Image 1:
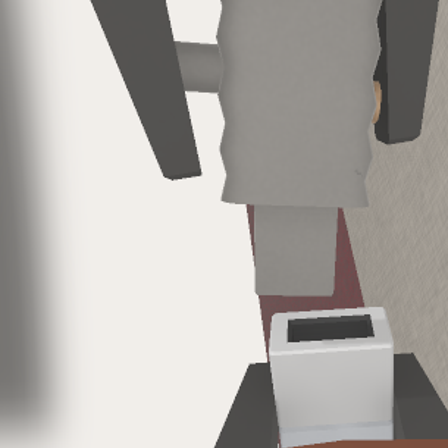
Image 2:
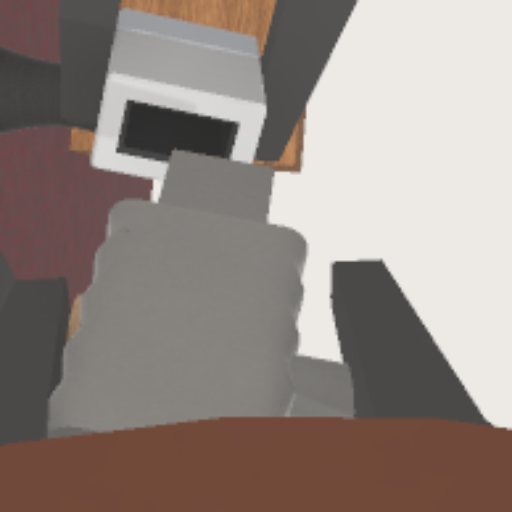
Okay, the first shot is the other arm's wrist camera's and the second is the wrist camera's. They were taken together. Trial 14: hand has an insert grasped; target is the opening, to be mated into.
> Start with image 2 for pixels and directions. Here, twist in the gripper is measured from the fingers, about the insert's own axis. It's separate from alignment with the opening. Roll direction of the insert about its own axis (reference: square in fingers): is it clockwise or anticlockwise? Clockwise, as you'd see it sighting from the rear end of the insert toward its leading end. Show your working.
Across its leading end, its midline runs from (173, 166) to (268, 184)
Square in the fingers, that would run from (172, 173) to (269, 178)
So it's rolled about 10° clockwise
Answer: Clockwise

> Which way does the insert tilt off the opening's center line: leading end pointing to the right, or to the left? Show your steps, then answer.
Leading end at (220, 175)
30 mm back along its center line: (181, 362)
If it were straight, that would be at (226, 331)
The difference has a component of 44.7 px to the left
At about 10.87 px/mm, that's 44.7 / 10.87 = 4.1 mm
Its rear end leans asin(4.1 / 30) = 8° that way, so its leading end points to the right
Answer: Right

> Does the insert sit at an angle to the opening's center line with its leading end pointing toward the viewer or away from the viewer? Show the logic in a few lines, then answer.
If it were straight, the insert would be seen about 28° from end-on
It's seen about 36° from end-on
Its rear end leans 36 - 28 = 8° away from the viewer, so its leading end points toward the viewer
Answer: Toward

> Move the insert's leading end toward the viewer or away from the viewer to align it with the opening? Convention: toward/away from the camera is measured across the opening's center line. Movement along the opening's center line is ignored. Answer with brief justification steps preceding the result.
Image 2: leading end at (220, 175), opening at (177, 137)
Image 1: leading end at (293, 290), opening at (330, 328)
Let g be the gap along the axis, d the offset away from image 2's camera, and s the offset to the right in image 2
s ≈ 5.1 mm
In image 2 it looks 4.1 mm out along the axis: 0.44 g + 0.9 d - 0.04 s = 4.1
In image 1 it looks 6.1 mm out along the axis: 0.86 g + 0.5 d - 0.12 s = 6.1
Solving: g = 7.0 mm, d = 1.4 mm
Answer: Toward

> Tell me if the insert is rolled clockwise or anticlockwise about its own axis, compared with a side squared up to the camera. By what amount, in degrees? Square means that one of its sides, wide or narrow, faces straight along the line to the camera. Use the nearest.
Anticlockwise, 2 degrees

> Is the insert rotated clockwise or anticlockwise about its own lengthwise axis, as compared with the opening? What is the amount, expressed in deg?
Anticlockwise, 5 degrees

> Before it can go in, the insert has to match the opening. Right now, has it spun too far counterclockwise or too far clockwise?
counterclockwise
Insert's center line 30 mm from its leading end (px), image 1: (298, 76)
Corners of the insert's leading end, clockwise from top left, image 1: (256, 285), (327, 285), (331, 295), (256, 295)
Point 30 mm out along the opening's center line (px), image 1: (318, 134)
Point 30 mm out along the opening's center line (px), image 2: (172, 275)
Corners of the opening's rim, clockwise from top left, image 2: (131, 105), (233, 126), (222, 168), (122, 148)
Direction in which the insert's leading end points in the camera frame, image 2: [0.12, -0.63, 0.77]
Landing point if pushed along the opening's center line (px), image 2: (219, 148)
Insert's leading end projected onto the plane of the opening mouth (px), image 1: (297, 329)

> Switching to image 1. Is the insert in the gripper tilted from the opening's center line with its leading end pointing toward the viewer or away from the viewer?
Toward
